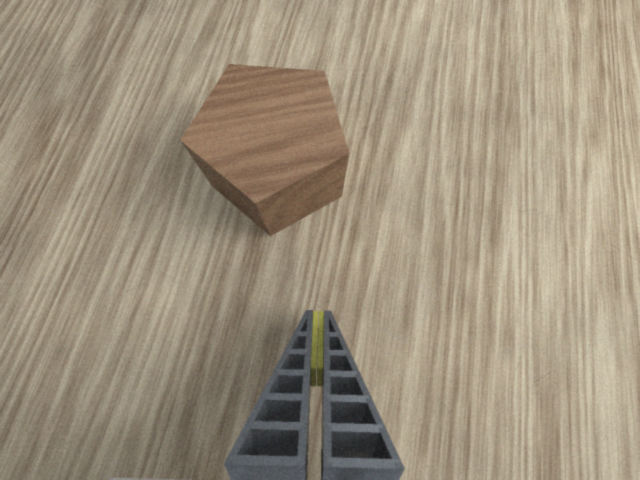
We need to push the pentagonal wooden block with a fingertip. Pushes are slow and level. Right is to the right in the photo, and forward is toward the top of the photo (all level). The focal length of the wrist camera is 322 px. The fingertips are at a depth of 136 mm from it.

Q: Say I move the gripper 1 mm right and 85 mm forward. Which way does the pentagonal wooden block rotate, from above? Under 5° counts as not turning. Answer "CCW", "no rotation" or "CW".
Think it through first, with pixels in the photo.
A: The push goes from (318, 320) to (320, 146).
In the photo, it goes mostly up.
The center of mass is at (274, 151). Projected to the push's height, it's at (276, 162).
The push's line passes right of the center of mass.
Pushing up, right of the center of mass, turns it counterclockwise.
Answer: CCW
